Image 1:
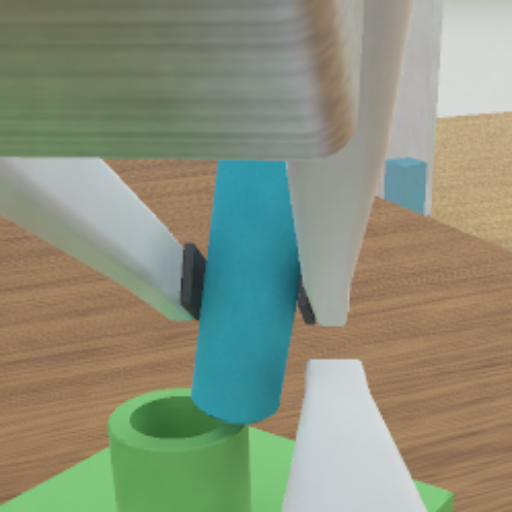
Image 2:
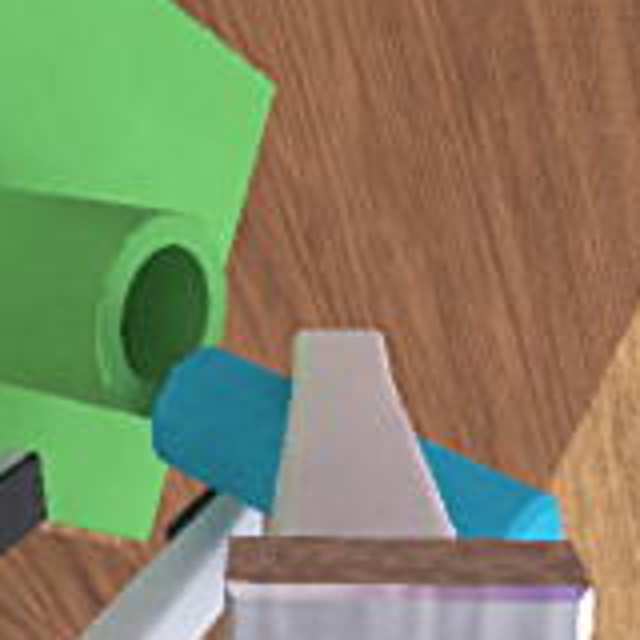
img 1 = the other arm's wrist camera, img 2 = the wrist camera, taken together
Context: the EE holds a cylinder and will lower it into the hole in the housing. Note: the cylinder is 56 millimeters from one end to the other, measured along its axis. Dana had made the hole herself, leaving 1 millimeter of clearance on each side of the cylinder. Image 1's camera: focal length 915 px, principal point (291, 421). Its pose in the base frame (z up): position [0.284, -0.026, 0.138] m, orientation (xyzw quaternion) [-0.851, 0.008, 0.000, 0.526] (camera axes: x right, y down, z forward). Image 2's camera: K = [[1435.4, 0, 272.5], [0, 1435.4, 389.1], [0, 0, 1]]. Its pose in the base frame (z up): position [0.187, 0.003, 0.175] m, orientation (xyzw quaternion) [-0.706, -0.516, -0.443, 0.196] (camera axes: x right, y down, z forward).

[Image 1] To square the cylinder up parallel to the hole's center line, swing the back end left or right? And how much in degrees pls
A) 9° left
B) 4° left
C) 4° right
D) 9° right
A
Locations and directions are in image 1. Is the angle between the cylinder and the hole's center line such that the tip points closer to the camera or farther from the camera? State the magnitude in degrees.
6° farther
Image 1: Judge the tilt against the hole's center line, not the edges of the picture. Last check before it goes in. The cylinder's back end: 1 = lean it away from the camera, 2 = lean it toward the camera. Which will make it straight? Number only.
1
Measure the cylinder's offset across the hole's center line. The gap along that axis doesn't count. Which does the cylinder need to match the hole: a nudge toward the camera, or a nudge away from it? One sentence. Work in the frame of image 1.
It needs a nudge away from the camera.
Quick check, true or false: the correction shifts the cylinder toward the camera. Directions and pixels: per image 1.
False
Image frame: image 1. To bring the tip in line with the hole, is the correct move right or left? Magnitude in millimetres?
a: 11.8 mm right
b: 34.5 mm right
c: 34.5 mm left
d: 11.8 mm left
d
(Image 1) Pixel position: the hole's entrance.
(178, 416)
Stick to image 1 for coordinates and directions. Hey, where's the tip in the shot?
(234, 404)
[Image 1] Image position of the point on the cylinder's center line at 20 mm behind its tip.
(247, 316)
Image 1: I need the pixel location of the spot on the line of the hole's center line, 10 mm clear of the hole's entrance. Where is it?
(175, 372)
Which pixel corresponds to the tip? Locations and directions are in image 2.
(187, 403)
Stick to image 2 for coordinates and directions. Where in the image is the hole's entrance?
(166, 316)
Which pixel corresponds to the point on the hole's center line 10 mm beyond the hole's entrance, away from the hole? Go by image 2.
(224, 327)
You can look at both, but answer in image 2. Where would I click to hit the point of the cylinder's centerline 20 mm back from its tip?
(298, 456)
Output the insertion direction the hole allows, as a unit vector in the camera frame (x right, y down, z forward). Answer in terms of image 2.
[-0.83, -0.18, 0.53]
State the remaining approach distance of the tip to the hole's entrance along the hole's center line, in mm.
3.6 mm
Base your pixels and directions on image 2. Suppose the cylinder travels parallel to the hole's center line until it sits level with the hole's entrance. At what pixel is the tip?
(167, 398)
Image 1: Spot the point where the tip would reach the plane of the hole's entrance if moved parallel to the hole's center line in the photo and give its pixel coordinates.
(235, 419)
